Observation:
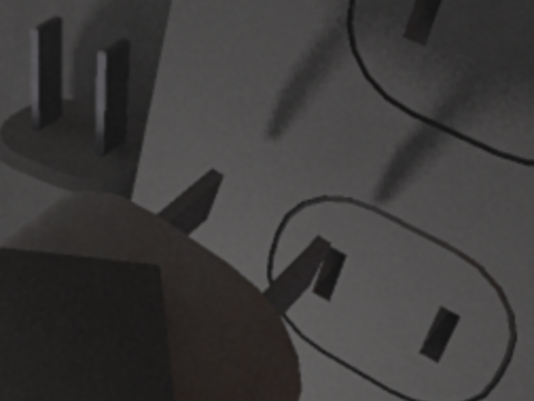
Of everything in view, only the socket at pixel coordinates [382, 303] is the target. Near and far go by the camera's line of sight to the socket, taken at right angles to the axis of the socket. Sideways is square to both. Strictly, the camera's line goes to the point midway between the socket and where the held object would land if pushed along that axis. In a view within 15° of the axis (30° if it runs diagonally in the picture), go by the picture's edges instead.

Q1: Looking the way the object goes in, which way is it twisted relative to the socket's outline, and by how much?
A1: Clockwise, 5°
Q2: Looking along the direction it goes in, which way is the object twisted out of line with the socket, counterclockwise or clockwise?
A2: It's twisted 5° clockwise out of line.
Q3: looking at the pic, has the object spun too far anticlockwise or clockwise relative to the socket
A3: clockwise
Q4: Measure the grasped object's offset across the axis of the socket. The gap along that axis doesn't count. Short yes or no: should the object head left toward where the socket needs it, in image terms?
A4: No
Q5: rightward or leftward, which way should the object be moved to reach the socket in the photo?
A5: rightward
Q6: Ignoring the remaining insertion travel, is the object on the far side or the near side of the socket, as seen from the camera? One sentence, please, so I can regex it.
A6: It is on the near side.
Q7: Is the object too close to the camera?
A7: Yes.
